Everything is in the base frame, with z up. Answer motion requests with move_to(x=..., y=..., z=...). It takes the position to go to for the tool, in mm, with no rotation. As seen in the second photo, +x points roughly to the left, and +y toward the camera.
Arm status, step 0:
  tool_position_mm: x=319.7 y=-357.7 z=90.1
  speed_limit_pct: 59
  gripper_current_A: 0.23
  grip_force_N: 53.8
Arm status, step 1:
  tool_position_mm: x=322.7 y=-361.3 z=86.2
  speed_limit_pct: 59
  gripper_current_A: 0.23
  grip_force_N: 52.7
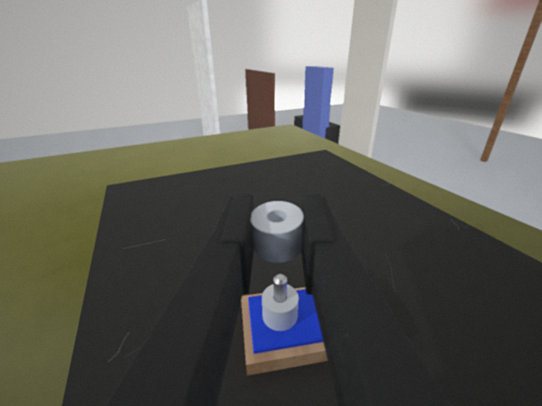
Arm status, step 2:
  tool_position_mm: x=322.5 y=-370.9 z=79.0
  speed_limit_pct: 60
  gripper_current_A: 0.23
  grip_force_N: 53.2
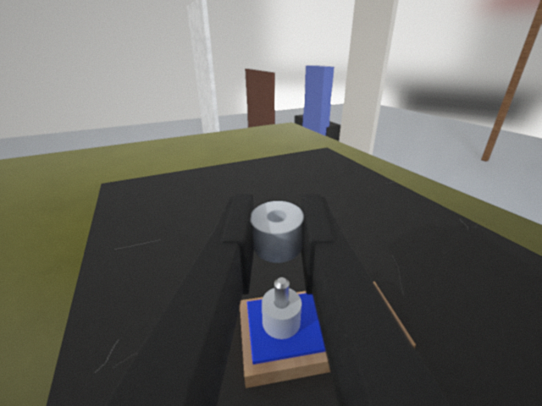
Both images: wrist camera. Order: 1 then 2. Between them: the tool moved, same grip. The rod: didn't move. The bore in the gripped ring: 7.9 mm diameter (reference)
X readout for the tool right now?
322.5 mm
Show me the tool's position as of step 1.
x=322.7 y=-361.3 z=86.2
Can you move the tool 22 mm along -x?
move_to(x=300.5, y=-370.9, z=79.0)
